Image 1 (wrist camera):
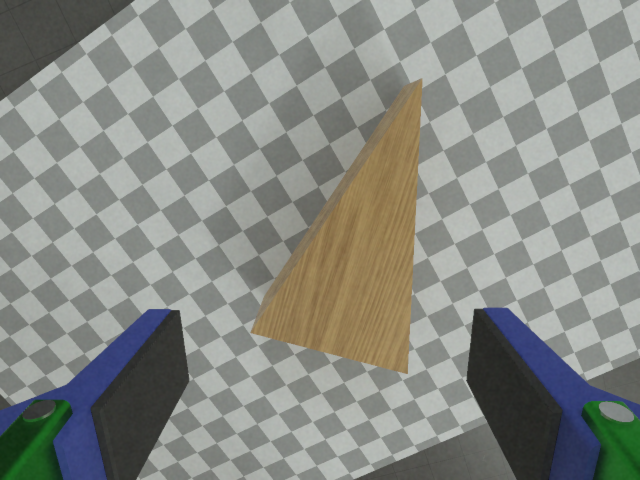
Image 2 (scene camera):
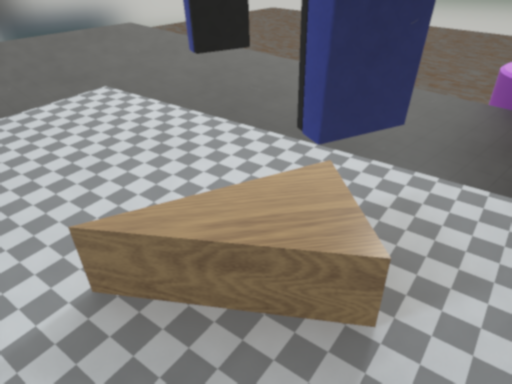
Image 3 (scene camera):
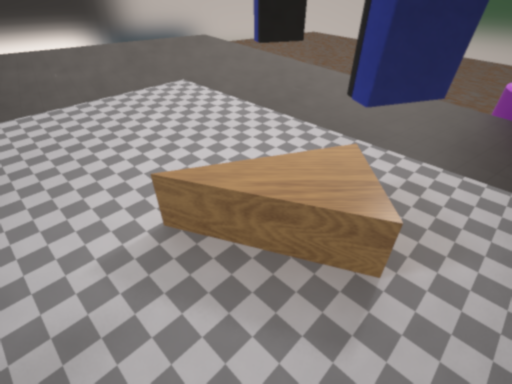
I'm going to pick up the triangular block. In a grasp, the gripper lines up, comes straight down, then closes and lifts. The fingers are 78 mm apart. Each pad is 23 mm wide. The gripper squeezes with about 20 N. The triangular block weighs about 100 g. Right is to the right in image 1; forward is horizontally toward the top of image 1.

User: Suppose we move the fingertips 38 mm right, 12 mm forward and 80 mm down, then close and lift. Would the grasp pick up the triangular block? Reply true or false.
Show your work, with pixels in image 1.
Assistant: Open fingertips: (326, 229) and (497, 227)
Their height above the table: 17 mm
Way in: a finger hits the triangular block at (321, 266).
Answer: false

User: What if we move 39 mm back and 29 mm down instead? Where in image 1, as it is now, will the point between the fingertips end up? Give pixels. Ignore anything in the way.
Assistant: (326, 392)

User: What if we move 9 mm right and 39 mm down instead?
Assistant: (352, 286)

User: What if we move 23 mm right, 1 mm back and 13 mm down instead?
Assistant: (401, 328)

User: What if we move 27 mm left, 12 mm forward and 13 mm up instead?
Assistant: (209, 332)
